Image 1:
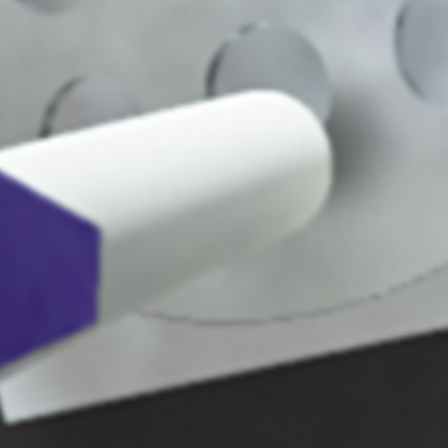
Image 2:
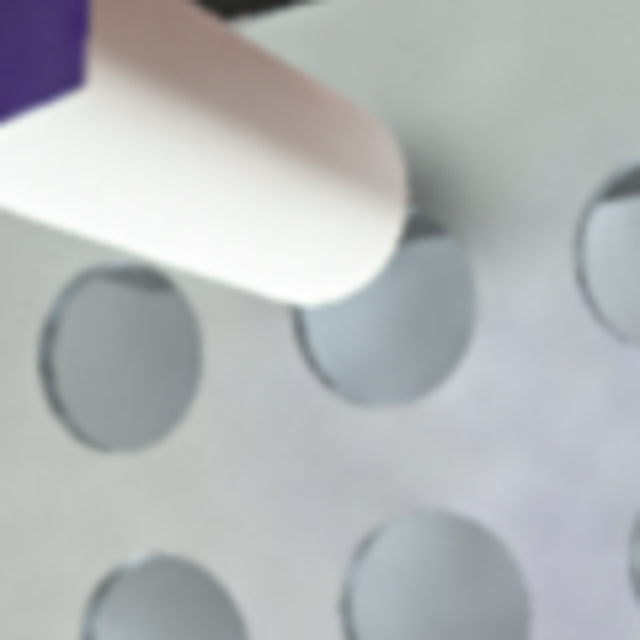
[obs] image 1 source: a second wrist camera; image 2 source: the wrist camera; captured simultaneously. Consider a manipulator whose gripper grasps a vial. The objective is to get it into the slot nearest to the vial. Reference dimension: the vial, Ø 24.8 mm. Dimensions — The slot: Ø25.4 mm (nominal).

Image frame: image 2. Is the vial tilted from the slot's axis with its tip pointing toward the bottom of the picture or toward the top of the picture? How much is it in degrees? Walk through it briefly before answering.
Tip at (314, 199)
50 mm back along its center line: (127, 112)
If it were straight, that would be at (127, 118)
The difference has a component of 5.9 px toward the top of the picture
At about 10.3 px/mm, that's 5.9 / 10.3 = 0.6 mm
Its tail end leans asin(0.6 / 50) = 1° that way, so its tip points toward the bottom of the picture
Final answer: 1° down
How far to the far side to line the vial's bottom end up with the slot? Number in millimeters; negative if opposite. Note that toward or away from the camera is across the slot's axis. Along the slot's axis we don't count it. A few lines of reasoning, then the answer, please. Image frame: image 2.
Image 2: tip at (314, 199), slot at (382, 306)
Image 1: tip at (267, 164), slot at (266, 93)
Let g be the gap along the axis, d the offset away from image 2's camera, and s the offset downward in image 2
s ≈ -9.6 mm
In image 2 it looks 11.5 mm out along the axis: 0.36 g + 0.93 d + 0.05 s = 11.5
In image 1 it looks 2.0 mm out along the axis: 0.4 g - 0.84 d - 0.38 s = 2.0
Solving: g = 12.6 mm, d = 8.0 mm
Final answer: -8.0
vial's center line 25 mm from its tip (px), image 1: (206, 185)
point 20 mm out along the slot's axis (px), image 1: (220, 101)
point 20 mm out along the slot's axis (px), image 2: (323, 289)
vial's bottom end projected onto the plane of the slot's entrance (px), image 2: (352, 214)
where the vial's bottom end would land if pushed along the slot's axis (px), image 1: (293, 155)
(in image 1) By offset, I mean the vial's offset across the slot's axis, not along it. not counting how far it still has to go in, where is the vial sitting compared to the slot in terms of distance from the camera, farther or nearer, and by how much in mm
nearer, 2.6 mm
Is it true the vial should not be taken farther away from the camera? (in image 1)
No
